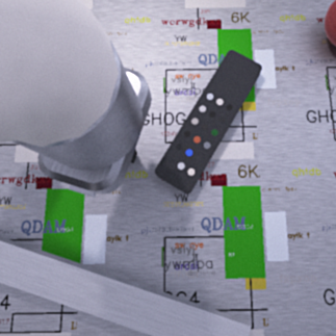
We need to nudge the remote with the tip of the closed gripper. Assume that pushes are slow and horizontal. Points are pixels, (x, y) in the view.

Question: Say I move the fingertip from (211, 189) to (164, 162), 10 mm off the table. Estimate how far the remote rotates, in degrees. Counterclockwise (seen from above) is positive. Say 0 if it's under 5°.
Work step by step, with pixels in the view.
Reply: In the view, it goes mostly left.
The center of mass is at (210, 119).
The push's line passes below the center of mass.
Pushing left, below the center of mass, turns it clockwise.
Answer: -26
